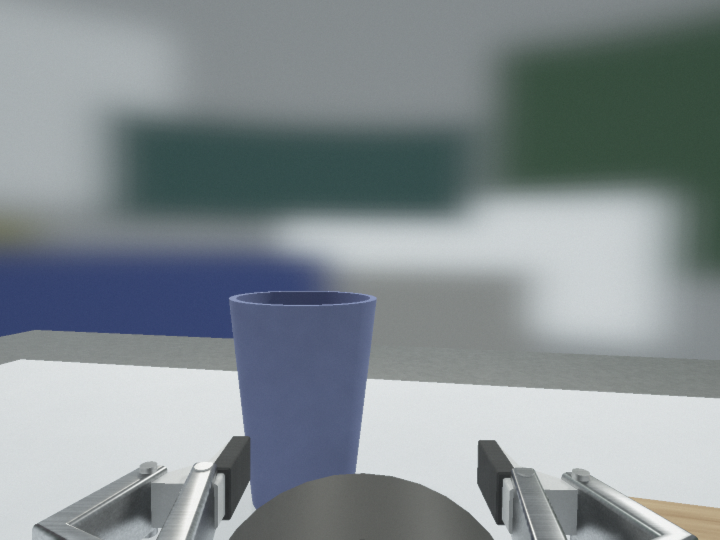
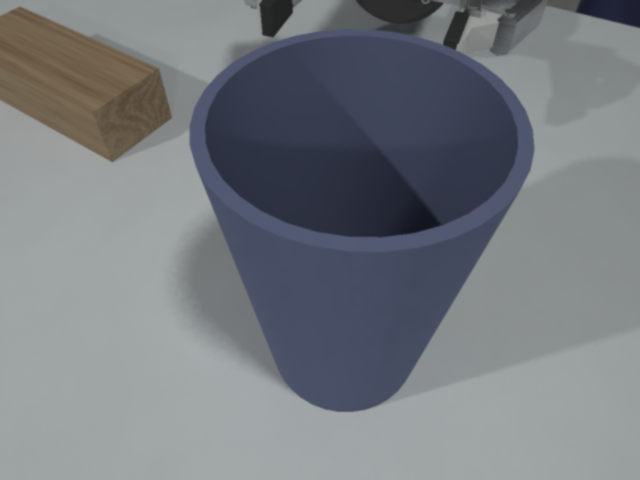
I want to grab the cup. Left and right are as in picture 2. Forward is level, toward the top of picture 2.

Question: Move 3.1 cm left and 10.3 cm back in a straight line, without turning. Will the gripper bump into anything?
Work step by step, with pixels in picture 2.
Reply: Path of the gripper's tip: (353, 38) to (264, 225)
Height above the table: 6.6 cm to 6.6 cm
After 7.0 cm, a finger hits the cup at (413, 155).
Answer: Yes
